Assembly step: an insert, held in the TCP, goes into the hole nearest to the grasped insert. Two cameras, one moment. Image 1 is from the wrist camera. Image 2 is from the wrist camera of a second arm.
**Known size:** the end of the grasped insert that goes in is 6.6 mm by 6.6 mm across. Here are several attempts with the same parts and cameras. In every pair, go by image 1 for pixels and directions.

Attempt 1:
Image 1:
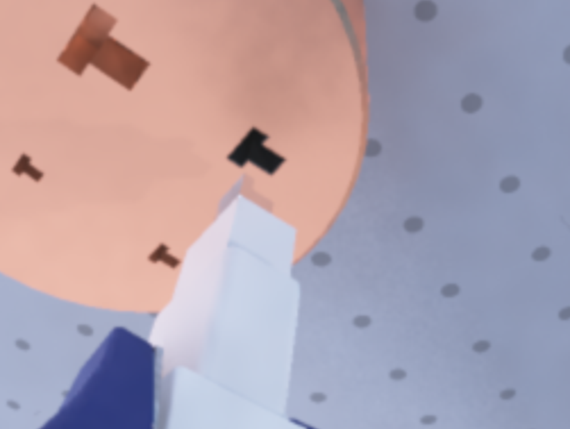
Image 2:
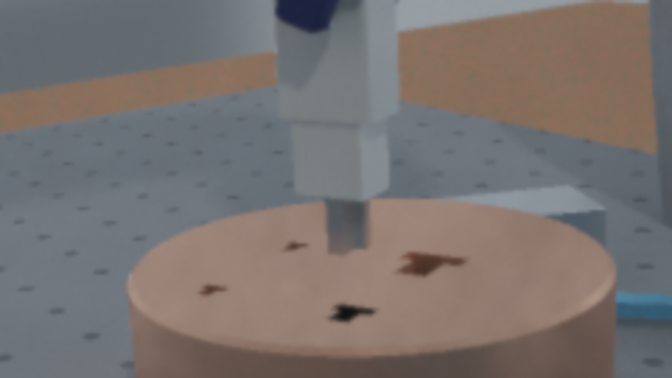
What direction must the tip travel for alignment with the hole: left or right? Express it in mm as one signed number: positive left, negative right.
0.0

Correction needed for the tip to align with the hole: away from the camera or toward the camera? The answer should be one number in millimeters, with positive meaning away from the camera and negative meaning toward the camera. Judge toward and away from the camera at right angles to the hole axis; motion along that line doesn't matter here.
0.0

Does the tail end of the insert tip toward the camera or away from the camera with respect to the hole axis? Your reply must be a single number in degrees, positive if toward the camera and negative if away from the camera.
0
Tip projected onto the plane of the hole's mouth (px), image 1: (259, 155)

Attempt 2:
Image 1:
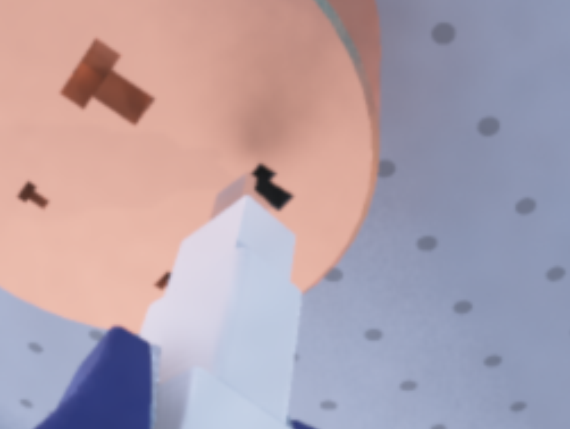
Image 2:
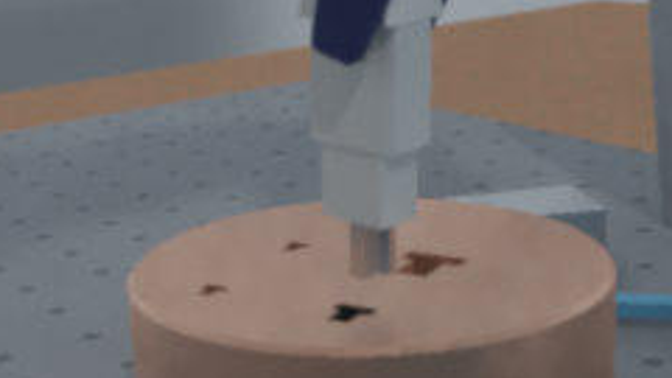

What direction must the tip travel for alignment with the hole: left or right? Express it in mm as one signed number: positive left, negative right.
-2.6

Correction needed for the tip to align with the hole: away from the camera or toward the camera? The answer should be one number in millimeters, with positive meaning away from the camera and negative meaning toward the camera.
3.6

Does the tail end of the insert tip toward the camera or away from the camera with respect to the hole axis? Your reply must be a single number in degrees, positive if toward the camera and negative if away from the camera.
3
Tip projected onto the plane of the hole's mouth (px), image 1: (254, 170)

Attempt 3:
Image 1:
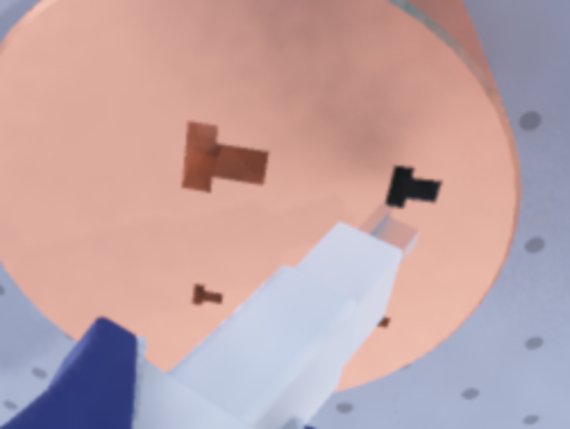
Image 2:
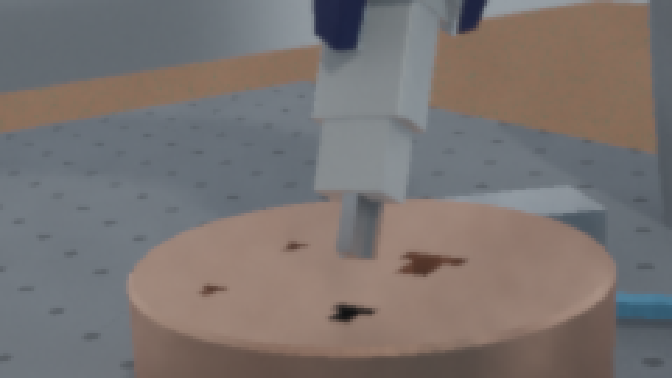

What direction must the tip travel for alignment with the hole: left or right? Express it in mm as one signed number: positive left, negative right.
-2.9
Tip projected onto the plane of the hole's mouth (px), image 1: (395, 189)

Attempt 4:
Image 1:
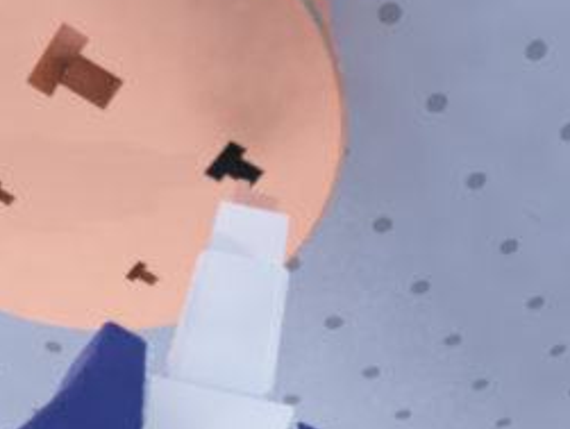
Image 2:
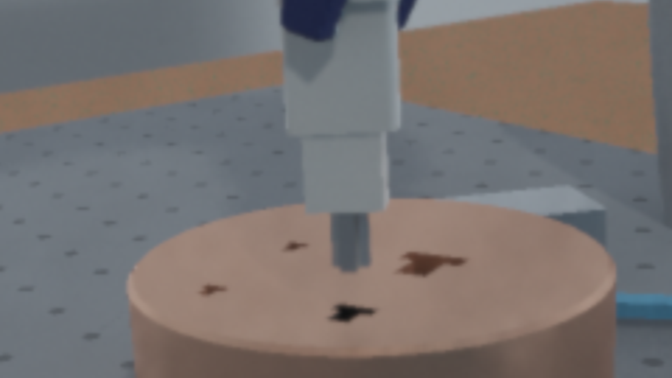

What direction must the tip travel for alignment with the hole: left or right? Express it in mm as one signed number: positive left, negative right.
3.0

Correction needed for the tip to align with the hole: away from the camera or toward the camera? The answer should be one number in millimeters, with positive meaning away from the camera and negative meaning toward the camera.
0.7

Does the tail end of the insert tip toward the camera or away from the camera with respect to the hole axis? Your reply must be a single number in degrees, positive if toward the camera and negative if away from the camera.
0
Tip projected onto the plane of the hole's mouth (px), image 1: (256, 166)
